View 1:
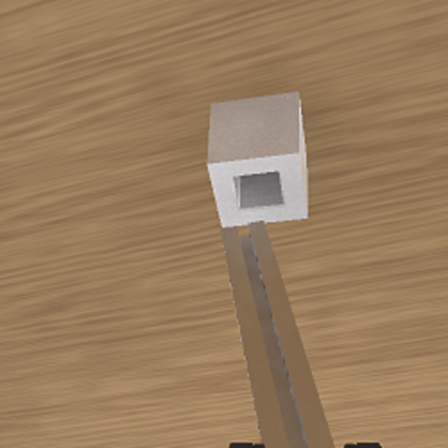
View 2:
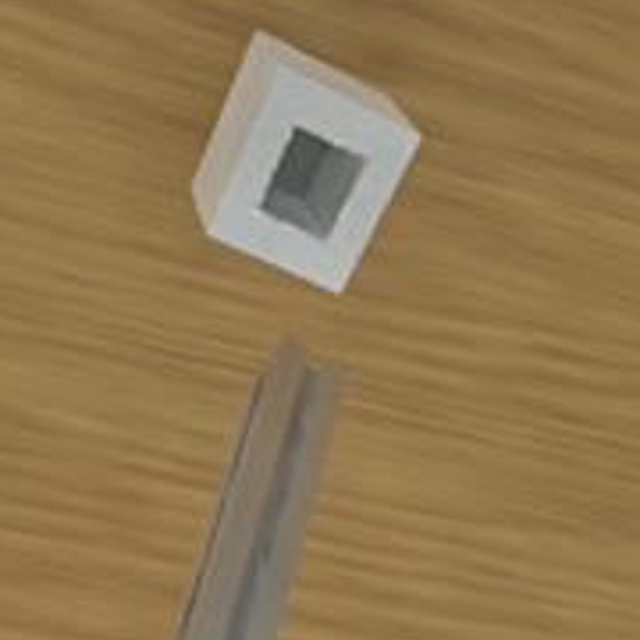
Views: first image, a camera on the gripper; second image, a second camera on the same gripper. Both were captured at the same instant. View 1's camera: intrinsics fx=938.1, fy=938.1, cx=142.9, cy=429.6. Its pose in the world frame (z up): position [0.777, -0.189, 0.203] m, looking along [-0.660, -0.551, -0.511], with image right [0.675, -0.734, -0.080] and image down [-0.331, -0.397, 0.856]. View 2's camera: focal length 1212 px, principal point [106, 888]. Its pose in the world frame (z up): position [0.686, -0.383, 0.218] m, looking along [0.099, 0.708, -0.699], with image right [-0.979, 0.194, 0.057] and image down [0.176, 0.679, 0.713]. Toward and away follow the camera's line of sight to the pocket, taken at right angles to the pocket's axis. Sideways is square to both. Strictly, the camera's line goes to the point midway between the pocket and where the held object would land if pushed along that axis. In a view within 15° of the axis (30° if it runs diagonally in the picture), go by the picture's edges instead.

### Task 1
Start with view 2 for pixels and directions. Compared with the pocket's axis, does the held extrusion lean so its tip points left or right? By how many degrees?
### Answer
26° right

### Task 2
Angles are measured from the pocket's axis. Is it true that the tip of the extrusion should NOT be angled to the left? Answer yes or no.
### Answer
no

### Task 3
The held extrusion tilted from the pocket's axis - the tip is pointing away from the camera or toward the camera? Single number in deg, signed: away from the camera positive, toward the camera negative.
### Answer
-7

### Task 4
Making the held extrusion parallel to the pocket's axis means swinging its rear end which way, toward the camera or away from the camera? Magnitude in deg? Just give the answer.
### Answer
7° toward

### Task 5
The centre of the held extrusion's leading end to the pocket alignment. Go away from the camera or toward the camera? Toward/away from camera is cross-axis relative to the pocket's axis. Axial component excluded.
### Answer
toward

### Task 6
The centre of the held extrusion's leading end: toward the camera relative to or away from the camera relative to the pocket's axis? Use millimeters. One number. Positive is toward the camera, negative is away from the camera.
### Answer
-9
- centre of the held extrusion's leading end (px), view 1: [245, 244]
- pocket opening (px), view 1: [258, 192]
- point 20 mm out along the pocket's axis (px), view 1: [257, 250]
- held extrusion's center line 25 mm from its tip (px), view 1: [256, 289]
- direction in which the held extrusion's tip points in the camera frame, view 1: [0.00, -0.54, 0.84]
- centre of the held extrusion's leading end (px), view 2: [300, 377]
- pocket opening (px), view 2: [311, 186]
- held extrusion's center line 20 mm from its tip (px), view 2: [267, 485]
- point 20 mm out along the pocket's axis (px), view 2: [337, 232]
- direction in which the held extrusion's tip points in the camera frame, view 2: [0.27, -0.87, 0.40]
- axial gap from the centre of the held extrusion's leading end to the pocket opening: 32 mm
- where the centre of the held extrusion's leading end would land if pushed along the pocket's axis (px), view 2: [265, 290]
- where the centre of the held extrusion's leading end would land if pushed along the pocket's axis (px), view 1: [248, 146]
